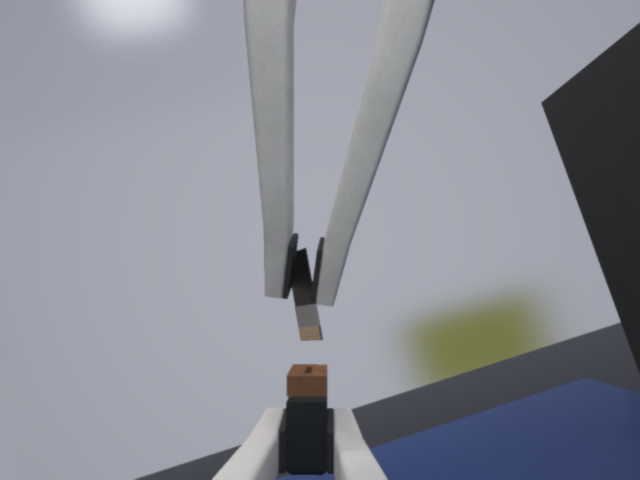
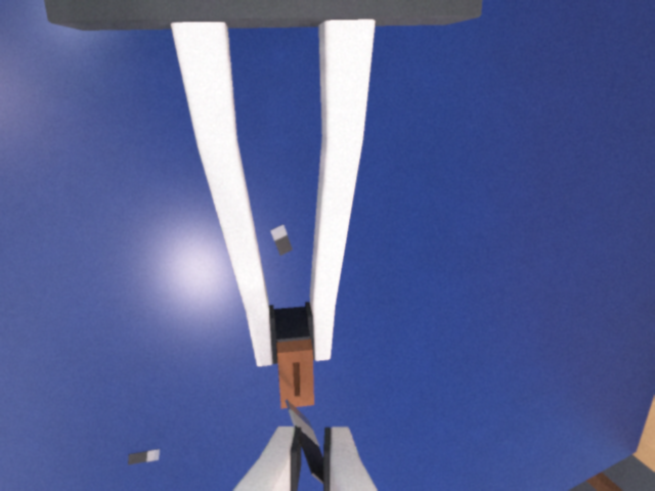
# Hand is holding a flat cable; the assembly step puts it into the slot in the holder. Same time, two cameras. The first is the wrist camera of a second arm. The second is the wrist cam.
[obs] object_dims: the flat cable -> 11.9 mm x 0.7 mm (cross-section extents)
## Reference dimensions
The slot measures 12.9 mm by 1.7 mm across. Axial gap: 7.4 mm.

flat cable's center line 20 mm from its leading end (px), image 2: (317, 465)
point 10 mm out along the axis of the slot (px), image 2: (299, 404)
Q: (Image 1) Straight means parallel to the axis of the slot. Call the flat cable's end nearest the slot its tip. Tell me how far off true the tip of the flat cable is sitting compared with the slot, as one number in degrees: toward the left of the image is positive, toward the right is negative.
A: -10°
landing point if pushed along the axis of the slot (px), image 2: (295, 392)
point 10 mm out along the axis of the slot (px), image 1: (308, 332)
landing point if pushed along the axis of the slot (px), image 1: (311, 367)
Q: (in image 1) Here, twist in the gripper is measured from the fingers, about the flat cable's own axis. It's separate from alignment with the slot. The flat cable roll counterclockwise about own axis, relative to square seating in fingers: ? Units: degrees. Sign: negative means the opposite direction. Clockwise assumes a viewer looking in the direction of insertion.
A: 32
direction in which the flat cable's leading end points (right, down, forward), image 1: [0.18, 0.98, -0.11]
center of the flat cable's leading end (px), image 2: (297, 410)
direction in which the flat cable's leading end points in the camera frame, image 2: [-0.31, -0.42, 0.85]
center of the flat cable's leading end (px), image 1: (311, 340)
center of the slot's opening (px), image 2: (296, 380)
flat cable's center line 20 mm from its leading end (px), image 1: (299, 270)
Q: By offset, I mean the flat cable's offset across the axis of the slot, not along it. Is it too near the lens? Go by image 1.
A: No
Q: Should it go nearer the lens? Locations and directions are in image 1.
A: Yes
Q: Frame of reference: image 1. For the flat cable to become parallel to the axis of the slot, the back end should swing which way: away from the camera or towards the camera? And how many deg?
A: 0°
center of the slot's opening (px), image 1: (308, 369)
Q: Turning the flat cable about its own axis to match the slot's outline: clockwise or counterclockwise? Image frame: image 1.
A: clockwise
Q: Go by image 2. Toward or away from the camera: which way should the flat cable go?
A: Toward the camera
